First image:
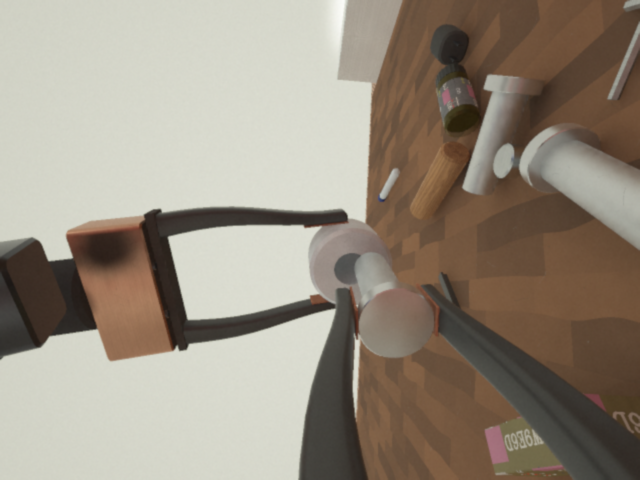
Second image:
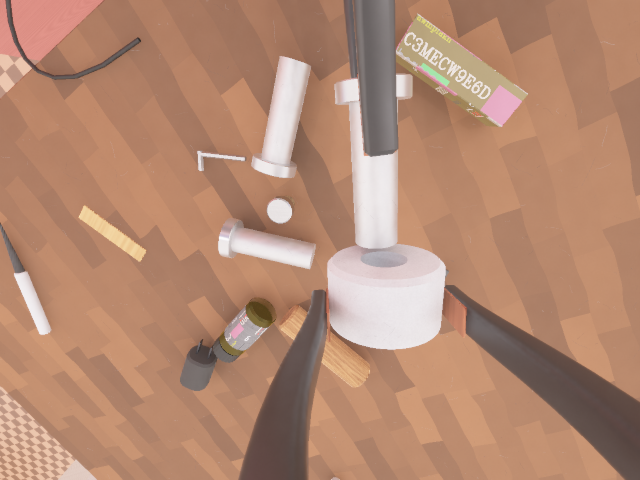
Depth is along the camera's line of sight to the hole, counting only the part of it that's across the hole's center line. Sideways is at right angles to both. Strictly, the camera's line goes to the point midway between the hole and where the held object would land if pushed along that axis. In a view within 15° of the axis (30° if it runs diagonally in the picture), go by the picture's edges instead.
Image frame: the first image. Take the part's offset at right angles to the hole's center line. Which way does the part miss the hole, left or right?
right

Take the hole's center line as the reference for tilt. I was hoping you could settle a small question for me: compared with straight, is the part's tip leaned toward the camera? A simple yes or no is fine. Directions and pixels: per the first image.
No

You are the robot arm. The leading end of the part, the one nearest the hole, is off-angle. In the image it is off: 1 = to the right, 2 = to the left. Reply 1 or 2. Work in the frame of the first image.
1

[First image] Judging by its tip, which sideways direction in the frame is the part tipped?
Right
